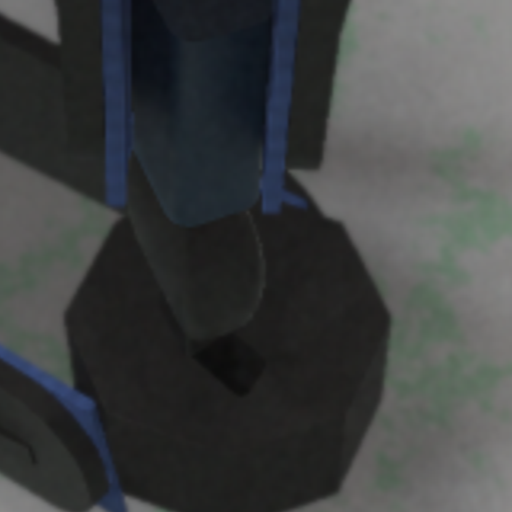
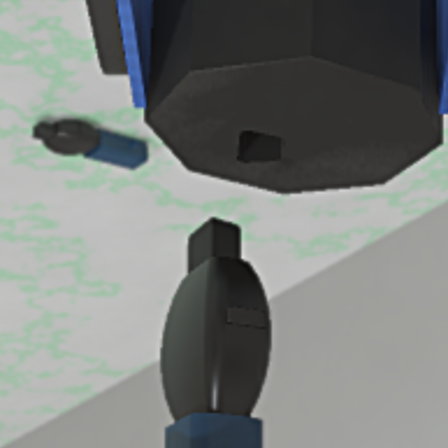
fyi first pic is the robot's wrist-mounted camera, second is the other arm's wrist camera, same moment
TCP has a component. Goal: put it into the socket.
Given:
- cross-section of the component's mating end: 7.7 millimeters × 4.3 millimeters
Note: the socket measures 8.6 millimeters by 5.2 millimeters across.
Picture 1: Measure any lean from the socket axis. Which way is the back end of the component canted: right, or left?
It's canted right.
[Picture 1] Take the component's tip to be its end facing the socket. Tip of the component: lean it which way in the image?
Right
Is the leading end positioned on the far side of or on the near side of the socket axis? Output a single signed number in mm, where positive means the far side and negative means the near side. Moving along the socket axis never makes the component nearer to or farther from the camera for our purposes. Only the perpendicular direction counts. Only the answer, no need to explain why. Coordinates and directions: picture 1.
-2.9
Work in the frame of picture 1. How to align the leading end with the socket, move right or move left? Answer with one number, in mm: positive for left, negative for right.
-3.9
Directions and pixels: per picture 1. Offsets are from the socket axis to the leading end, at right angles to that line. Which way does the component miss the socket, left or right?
left
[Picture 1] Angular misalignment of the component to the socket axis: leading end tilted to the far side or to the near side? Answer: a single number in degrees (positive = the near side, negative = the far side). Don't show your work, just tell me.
0
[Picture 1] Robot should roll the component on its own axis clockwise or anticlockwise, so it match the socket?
anticlockwise
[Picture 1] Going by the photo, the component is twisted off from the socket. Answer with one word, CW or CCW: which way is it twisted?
CW
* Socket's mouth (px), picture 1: (230, 359)
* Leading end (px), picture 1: (190, 323)
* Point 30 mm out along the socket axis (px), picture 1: (227, 166)
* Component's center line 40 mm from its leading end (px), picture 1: (200, 22)
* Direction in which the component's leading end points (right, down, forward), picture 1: [-0.05, 0.39, 0.92]
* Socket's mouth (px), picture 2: (260, 148)
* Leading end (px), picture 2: (216, 229)
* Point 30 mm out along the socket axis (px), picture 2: (252, 395)
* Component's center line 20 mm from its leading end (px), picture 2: (213, 399)
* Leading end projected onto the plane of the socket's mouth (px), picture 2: (219, 143)
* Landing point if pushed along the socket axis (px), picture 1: (193, 384)
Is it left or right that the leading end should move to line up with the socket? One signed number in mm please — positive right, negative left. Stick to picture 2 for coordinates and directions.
+4.8
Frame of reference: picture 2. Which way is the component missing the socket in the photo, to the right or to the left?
It's missing it to the left.
